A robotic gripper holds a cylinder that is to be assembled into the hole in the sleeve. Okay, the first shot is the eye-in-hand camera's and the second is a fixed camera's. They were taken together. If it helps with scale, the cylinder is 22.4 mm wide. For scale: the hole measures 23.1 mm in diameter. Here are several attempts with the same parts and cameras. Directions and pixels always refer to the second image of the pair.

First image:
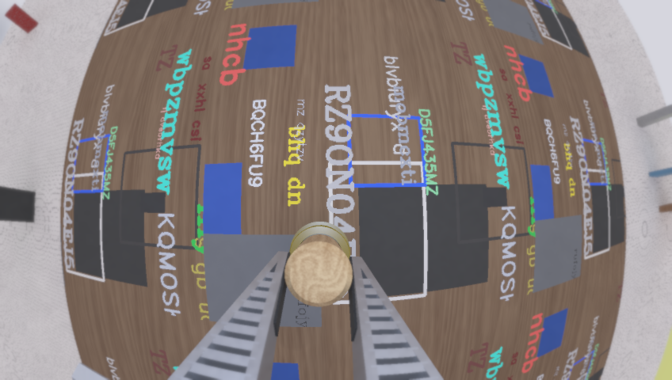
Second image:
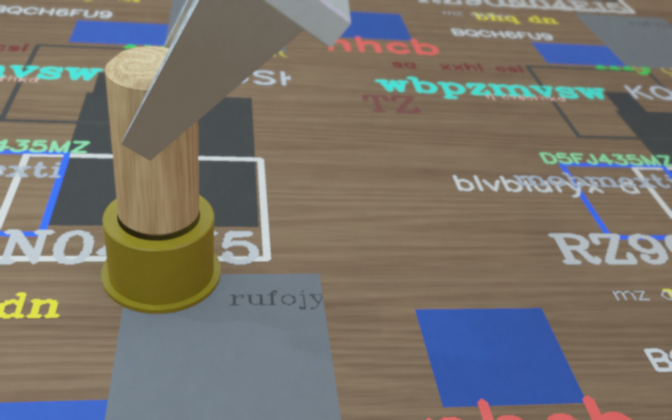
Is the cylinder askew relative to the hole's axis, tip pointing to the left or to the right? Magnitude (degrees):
0°
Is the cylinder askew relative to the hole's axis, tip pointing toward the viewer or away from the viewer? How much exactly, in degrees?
0°
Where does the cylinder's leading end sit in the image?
(159, 215)
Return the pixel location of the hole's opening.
(159, 215)
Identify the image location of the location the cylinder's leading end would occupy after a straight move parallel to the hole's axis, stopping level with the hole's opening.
(159, 215)
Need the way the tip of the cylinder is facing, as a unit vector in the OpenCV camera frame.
[-0.10, 0.81, 0.58]

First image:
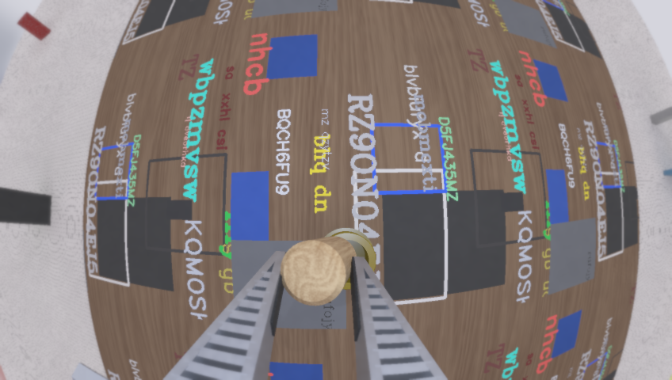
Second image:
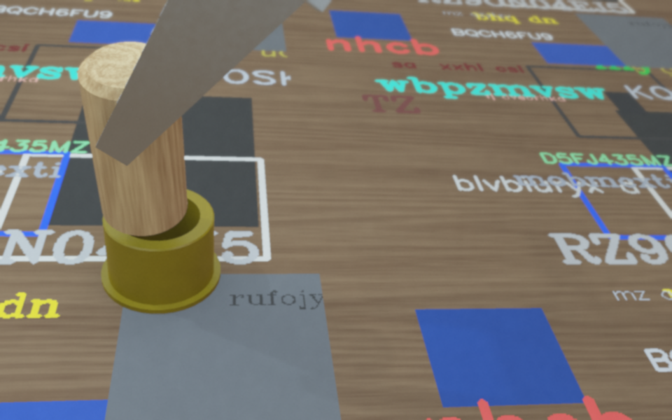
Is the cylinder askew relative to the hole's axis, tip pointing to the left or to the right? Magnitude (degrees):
2° right
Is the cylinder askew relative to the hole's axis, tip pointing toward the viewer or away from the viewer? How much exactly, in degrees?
9° away
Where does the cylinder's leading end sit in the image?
(145, 210)
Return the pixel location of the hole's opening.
(159, 215)
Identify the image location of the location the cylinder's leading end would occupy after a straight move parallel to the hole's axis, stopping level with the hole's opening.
(147, 229)
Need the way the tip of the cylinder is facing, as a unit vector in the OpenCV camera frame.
[-0.09, 0.71, 0.70]
